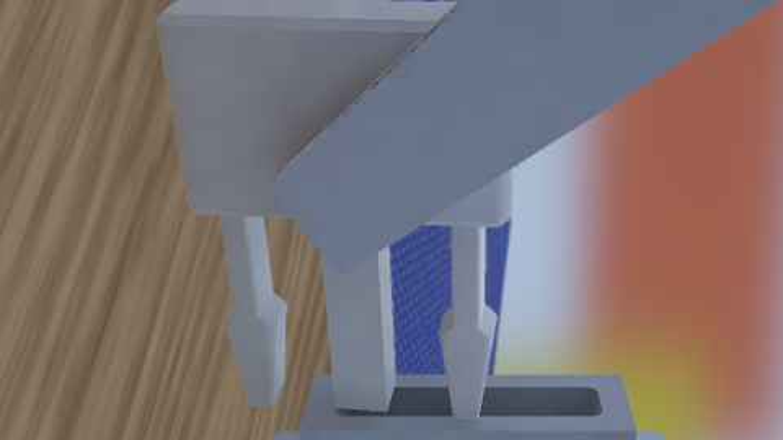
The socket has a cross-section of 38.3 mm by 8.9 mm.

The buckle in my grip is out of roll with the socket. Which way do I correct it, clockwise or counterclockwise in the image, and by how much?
Counterclockwise, by 6°.

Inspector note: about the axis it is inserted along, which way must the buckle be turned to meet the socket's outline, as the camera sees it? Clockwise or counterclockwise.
counterclockwise

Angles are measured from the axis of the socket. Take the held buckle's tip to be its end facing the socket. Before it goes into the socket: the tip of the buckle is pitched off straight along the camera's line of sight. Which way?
Away from the lens

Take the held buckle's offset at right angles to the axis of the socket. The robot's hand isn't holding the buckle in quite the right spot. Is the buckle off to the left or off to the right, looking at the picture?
It's off to the left.

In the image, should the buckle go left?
No

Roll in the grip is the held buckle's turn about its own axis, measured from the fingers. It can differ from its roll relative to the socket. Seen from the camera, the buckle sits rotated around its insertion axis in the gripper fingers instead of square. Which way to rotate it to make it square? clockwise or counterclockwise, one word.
counterclockwise

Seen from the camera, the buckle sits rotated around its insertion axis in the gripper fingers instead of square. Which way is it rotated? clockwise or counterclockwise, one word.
clockwise
